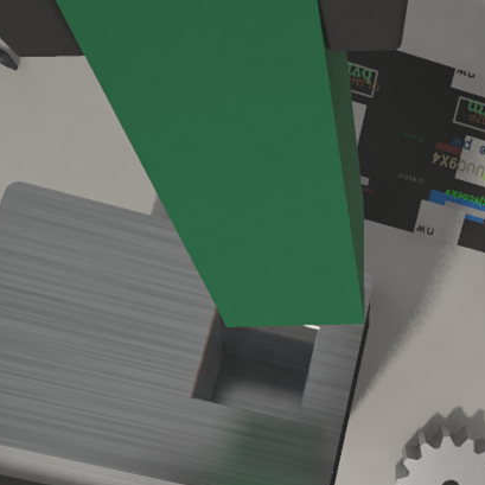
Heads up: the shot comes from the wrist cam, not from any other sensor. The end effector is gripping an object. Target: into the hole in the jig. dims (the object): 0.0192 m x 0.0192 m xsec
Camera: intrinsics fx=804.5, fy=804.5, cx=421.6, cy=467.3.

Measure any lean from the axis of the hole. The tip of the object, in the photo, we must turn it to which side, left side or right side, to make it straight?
left

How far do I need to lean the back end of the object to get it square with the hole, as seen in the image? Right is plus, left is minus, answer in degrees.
11°

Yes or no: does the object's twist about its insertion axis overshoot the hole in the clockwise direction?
No

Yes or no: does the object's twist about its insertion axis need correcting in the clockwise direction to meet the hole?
Yes

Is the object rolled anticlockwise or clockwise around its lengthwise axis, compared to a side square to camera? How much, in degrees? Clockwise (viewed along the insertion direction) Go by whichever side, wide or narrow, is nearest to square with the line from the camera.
Clockwise, 15°

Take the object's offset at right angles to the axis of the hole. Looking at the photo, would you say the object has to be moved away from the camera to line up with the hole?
Yes

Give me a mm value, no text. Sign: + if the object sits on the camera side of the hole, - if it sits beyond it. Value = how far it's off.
3.8
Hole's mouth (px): (257, 361)
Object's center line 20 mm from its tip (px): (272, 177)
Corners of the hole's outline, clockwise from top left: (218, 303), (318, 328), (296, 420), (192, 396)
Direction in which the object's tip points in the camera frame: [0.00, 0.27, 0.96]
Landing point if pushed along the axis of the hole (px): (285, 381)
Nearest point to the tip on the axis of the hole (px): (258, 236)
